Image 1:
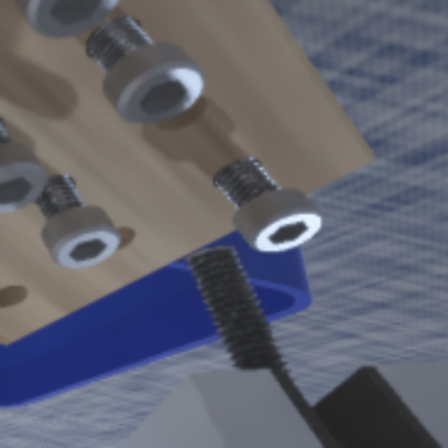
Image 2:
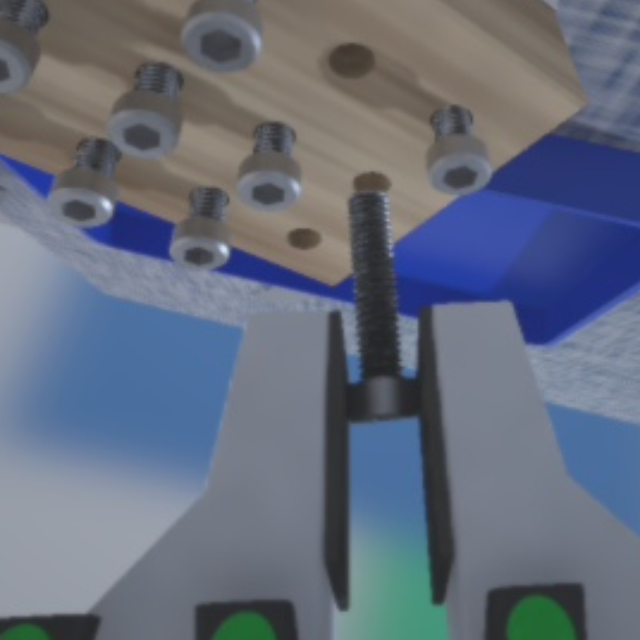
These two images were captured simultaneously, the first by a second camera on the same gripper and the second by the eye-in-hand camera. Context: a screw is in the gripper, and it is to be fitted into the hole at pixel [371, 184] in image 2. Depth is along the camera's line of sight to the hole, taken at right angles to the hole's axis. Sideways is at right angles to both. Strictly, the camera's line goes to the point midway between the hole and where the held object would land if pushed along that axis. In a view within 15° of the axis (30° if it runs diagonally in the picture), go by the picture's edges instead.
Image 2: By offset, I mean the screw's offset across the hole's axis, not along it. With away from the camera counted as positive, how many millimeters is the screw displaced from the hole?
-13 mm
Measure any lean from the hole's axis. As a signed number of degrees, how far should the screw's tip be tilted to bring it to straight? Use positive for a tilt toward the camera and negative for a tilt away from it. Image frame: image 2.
-20°
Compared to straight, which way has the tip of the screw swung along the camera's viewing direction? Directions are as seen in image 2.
Toward the camera
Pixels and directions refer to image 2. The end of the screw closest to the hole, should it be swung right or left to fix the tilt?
It should be swung right.
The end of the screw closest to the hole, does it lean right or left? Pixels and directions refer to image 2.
It leans left.
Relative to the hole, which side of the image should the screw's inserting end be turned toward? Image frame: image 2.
Right
